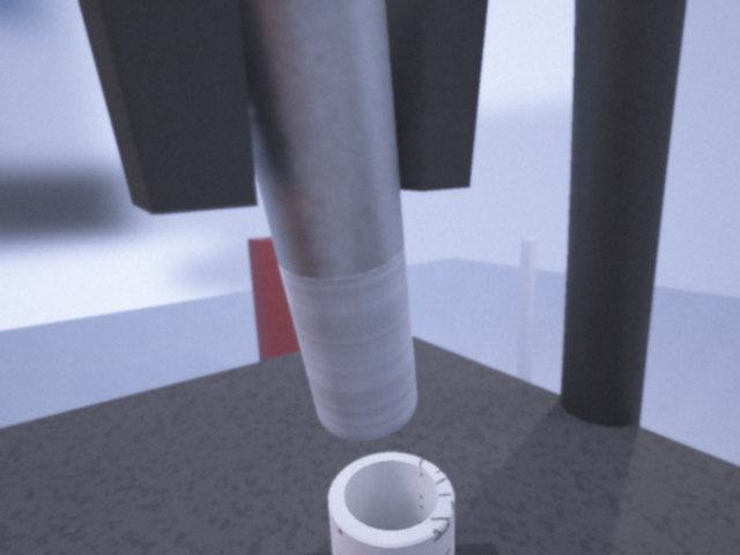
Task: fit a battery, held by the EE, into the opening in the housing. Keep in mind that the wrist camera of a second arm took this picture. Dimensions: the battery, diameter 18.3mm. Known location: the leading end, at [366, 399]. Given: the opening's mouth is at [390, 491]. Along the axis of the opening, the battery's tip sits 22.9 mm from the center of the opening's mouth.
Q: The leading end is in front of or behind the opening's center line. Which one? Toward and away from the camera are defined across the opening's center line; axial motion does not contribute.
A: in front
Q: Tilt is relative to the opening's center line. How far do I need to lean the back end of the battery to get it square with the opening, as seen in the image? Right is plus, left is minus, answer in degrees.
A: 4.3°
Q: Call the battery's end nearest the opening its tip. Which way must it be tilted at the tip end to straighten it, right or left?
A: left
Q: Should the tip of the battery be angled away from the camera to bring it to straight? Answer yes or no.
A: no
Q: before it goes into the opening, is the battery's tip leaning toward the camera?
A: no
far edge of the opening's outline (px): [388, 460]
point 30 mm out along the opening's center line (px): [386, 355]
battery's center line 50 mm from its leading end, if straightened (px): [352, 105]
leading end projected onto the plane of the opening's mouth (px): [371, 505]
